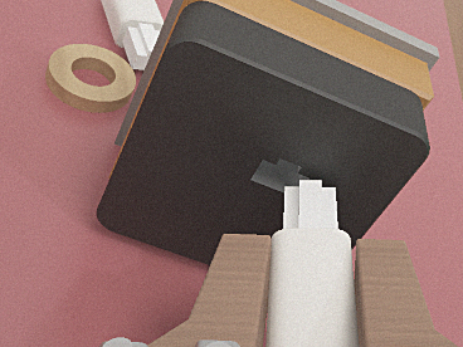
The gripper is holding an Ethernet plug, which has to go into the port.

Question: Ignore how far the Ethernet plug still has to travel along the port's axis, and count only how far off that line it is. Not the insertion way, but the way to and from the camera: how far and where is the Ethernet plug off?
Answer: 2.5 mm too far from the camera
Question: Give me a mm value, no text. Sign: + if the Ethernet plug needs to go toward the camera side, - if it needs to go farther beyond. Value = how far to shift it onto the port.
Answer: 2.5
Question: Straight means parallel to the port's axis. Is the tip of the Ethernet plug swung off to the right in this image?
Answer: No.
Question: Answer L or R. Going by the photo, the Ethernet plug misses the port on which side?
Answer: R
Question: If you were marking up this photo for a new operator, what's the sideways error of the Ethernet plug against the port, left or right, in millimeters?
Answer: Right, 7.2 mm
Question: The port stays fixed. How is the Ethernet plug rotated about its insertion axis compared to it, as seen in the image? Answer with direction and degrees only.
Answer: counterclockwise 25.5 degrees
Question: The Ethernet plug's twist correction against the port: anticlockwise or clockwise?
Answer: The twist correction is clockwise.
